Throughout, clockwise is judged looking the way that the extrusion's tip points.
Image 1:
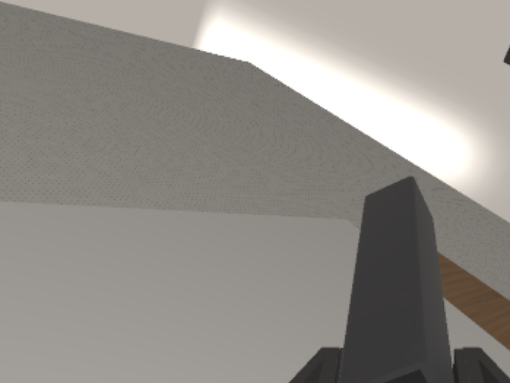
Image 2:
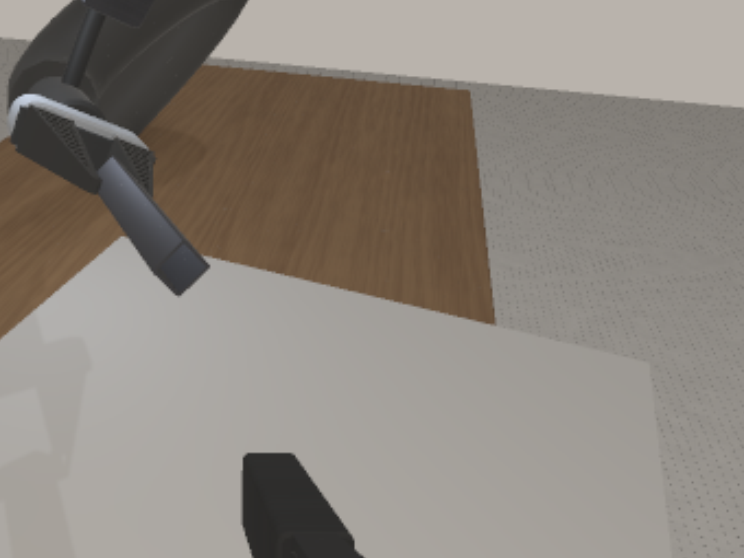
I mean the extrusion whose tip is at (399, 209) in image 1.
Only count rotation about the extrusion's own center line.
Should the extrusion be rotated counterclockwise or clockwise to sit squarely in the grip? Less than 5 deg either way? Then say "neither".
clockwise
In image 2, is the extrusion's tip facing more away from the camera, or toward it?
toward
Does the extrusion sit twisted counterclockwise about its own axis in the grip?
yes
